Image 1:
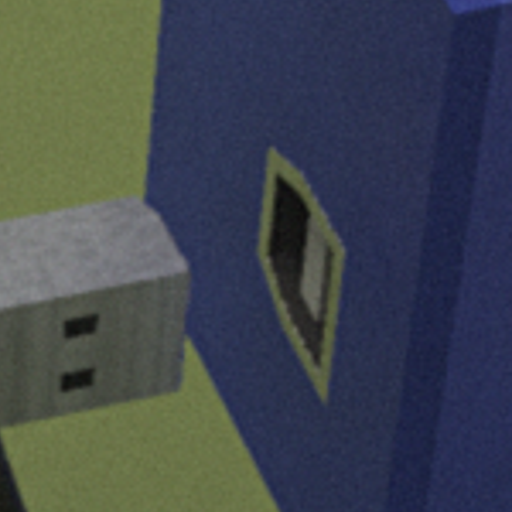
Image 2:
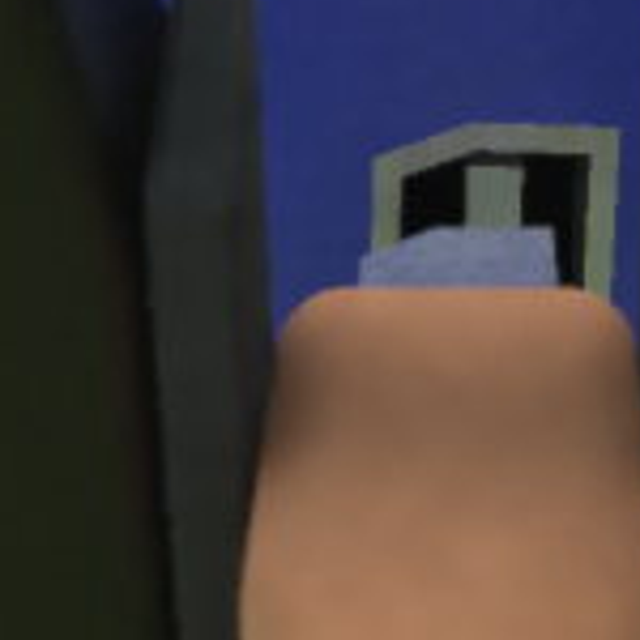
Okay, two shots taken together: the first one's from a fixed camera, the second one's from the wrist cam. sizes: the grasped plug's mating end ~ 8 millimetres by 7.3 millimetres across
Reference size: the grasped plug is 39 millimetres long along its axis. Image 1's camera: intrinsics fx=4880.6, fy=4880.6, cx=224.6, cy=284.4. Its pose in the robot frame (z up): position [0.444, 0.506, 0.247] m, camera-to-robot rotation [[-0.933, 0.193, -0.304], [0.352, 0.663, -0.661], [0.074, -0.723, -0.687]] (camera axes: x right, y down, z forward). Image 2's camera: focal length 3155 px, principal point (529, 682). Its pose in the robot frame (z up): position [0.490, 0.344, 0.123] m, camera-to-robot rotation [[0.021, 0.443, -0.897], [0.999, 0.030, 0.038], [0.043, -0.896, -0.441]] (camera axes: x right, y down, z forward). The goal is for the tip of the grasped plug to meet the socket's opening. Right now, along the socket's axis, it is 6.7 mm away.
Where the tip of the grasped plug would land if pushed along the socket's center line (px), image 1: (287, 257)
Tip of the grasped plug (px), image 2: (456, 324)
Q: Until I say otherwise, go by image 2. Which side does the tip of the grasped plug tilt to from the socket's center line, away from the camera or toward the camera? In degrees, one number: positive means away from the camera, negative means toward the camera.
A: 0
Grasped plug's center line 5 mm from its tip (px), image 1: (67, 302)
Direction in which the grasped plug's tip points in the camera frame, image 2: [-0.02, -0.44, 0.90]
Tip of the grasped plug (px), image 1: (162, 283)
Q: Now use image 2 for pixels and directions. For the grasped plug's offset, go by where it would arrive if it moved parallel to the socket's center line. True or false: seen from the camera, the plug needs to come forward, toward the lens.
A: True
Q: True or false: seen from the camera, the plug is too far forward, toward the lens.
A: False
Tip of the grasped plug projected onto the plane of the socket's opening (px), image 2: (456, 268)
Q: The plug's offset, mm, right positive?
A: -1.5 mm
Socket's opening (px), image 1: (299, 263)
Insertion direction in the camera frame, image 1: [0.93, -0.19, 0.30]
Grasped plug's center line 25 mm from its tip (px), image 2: (457, 588)
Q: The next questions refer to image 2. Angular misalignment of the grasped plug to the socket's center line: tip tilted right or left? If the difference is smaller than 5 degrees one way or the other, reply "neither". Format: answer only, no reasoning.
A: neither
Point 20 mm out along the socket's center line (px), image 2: (498, 432)
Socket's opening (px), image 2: (492, 249)
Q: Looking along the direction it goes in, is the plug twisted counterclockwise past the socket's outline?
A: Yes.
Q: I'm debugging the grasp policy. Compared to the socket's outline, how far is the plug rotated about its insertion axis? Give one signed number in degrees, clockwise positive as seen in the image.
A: -2°
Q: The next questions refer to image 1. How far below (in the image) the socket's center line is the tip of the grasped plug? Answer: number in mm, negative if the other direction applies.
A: -0.4
